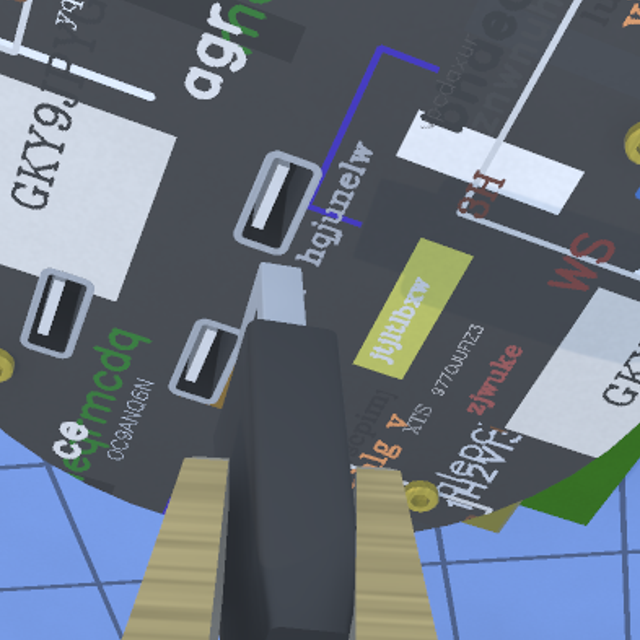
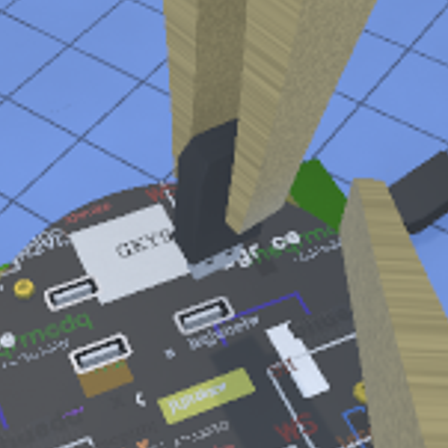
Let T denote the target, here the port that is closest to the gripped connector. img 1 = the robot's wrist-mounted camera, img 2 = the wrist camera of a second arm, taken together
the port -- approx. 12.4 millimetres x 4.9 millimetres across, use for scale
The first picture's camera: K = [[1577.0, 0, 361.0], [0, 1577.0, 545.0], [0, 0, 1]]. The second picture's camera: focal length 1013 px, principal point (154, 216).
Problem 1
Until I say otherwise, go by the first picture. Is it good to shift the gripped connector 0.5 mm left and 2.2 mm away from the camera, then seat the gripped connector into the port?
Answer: Not yet. Tilt the gripped connector's rear end 7.6 degrees left, pivoting on its tip. Roll it 6.0 degrees clockwise, as seen from its rear end. Then make that move, and guide it straight in.

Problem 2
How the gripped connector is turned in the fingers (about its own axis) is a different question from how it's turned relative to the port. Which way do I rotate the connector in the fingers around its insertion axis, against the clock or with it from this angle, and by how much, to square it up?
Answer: Against the clock, 11.6°

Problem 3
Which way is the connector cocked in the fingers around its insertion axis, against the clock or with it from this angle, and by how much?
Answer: With the clock, 11.6°
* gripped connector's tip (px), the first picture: (268, 305)
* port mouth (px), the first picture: (276, 204)
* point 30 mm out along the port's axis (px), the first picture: (253, 380)
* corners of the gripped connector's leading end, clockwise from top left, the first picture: (260, 260), (302, 266), (275, 347), (236, 341)
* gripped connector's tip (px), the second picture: (212, 262)
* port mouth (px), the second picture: (204, 315)
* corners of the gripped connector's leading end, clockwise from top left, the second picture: (185, 265), (230, 245), (239, 259), (195, 280)
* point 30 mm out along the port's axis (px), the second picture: (203, 240)
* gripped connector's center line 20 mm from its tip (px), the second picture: (219, 216)
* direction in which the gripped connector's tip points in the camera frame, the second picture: [-0.02, 0.54, 0.84]
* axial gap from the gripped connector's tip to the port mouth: 20.4 mm
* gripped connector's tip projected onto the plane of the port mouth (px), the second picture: (212, 312)
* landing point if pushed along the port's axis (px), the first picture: (283, 189)
